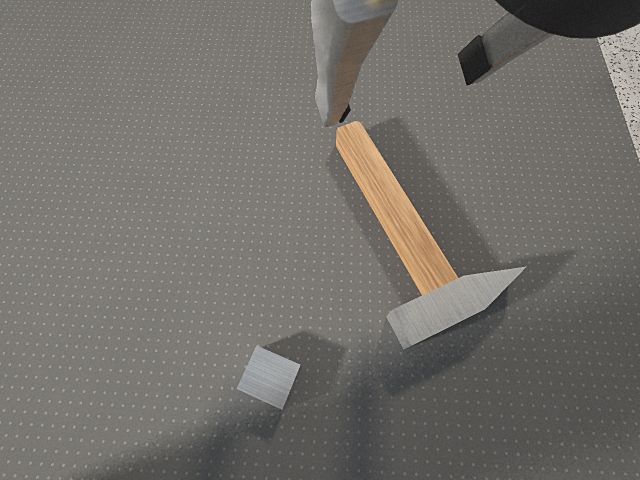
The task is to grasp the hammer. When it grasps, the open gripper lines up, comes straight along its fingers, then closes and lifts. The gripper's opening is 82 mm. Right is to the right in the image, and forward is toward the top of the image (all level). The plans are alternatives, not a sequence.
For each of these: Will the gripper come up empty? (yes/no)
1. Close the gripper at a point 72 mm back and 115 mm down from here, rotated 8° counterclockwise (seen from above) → yes
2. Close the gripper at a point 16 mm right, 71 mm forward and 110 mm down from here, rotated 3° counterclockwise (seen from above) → yes
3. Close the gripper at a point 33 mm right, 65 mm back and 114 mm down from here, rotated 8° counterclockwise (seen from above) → no
